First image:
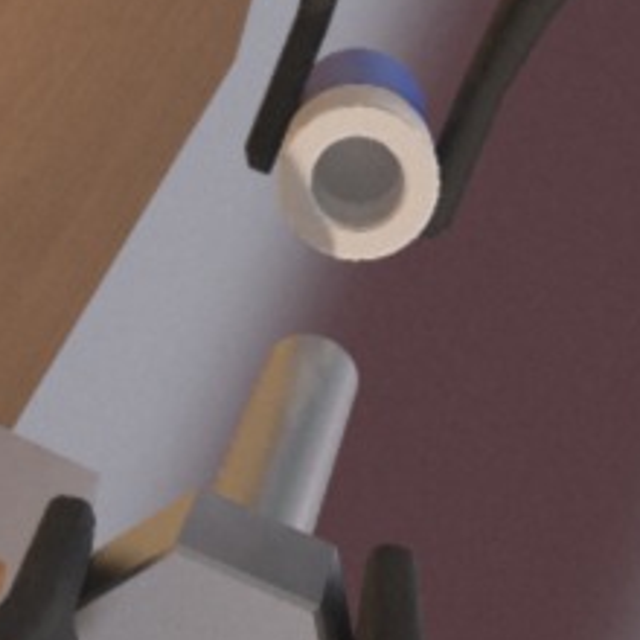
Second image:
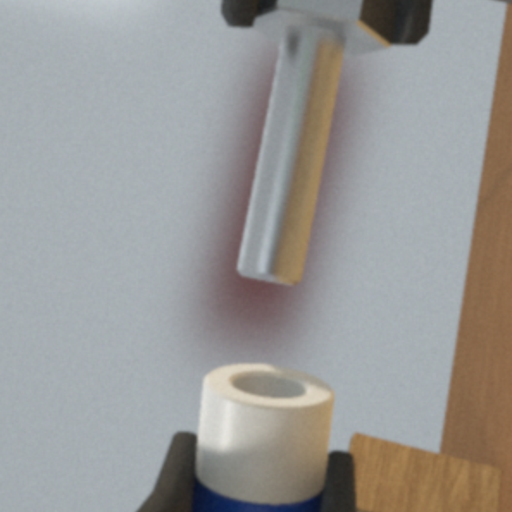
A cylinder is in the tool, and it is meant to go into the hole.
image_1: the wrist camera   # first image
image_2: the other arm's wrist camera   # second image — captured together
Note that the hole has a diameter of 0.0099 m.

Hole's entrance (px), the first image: [357, 182]
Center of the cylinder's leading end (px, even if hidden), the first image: [312, 372]
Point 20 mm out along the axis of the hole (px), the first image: [357, 229]
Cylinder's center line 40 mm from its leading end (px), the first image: [220, 625]
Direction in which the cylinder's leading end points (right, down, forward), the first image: [0.24, -0.35, 0.91]
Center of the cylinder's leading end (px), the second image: [268, 280]
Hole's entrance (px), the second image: [269, 384]
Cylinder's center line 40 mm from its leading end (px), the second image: [318, 19]
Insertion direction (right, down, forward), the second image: [-0.10, 0.99, 0.13]
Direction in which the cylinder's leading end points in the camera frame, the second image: [-0.19, 0.98, -0.11]
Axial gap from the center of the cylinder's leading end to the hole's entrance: 9.6 mm
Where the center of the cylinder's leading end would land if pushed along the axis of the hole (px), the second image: [261, 343]
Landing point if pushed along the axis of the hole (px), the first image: [314, 342]
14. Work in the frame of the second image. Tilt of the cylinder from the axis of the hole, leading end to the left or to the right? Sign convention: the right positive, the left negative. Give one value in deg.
-5
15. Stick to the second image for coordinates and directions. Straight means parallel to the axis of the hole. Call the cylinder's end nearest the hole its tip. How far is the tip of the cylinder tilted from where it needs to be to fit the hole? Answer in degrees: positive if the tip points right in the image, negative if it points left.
-5°
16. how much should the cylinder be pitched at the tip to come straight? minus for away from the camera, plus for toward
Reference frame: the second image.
-14°
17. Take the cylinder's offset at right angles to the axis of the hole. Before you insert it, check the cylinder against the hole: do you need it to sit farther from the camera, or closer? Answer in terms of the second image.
Closer
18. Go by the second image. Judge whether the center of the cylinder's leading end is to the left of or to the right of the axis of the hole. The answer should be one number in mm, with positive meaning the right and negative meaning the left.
-1.7
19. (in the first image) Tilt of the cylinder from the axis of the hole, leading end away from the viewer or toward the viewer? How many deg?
Toward, 12 deg
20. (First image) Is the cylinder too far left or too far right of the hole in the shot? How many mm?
Left, 3.8 mm
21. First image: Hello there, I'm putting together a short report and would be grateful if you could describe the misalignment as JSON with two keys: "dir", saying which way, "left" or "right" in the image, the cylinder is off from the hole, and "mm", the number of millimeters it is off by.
{"dir": "left", "mm": 3.8}
